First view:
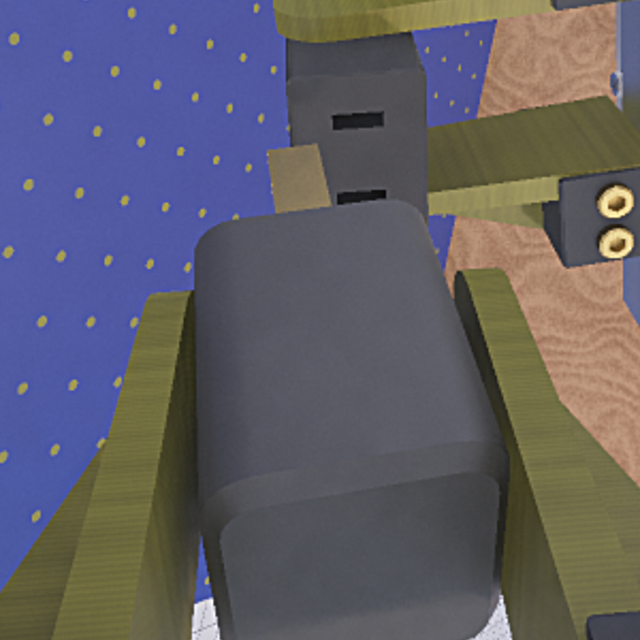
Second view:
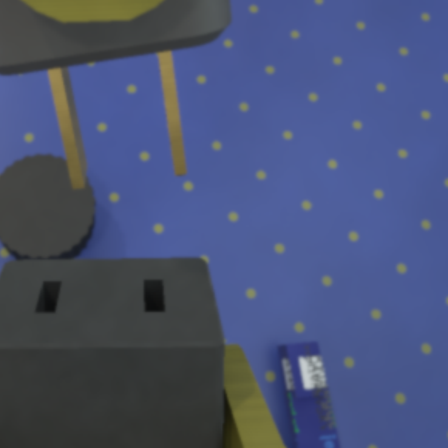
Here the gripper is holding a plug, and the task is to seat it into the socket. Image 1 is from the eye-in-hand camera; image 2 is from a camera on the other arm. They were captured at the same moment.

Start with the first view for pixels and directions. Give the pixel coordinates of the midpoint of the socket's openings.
(360, 160)
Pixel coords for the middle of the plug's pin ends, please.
(295, 189)
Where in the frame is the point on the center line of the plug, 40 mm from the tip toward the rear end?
(347, 481)
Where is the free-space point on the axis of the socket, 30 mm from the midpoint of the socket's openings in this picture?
(381, 301)
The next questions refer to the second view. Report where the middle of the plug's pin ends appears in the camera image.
(129, 172)
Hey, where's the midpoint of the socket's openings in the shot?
(101, 295)
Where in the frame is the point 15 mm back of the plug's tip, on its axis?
(110, 60)
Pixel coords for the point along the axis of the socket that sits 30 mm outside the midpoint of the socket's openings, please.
(89, 46)
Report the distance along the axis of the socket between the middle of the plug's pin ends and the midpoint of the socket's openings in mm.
12.3 mm
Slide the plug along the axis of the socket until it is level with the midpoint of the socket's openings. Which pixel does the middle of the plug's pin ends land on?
(132, 259)
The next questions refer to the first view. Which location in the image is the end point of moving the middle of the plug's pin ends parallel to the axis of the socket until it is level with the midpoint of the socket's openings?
(294, 141)
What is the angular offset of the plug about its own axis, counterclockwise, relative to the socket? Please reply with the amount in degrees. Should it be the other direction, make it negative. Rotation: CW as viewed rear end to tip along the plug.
0
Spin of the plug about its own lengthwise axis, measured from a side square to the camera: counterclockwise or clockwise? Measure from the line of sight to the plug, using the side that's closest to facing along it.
clockwise
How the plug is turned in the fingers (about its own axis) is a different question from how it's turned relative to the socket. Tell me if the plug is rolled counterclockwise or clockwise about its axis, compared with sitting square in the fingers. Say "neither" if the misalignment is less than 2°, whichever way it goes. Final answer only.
neither
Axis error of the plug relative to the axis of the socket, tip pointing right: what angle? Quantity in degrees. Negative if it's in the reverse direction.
-5
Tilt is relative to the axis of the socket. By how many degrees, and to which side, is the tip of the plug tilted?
5° to the left
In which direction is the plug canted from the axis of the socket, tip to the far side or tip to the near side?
near side
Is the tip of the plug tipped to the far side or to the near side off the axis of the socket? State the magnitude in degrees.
near side, 7°
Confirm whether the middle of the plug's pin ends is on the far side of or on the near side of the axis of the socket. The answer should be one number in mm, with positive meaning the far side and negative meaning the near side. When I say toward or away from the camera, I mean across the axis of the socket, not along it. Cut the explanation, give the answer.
-3.9
